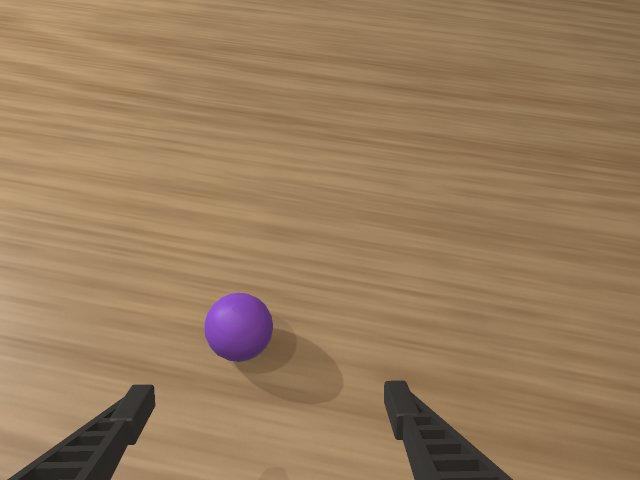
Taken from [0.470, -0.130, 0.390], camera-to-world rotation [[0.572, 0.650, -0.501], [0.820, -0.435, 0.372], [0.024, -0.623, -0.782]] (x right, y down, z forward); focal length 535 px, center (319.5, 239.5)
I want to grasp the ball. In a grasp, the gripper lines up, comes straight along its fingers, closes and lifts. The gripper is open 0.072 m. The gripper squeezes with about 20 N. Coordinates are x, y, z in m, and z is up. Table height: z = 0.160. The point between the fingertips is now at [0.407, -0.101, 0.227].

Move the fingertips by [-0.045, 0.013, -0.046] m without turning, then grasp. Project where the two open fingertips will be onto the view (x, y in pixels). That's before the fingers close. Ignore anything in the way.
[162, 336] and [329, 334]

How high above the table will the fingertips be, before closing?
0.022 m

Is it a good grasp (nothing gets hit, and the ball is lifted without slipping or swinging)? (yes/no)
no
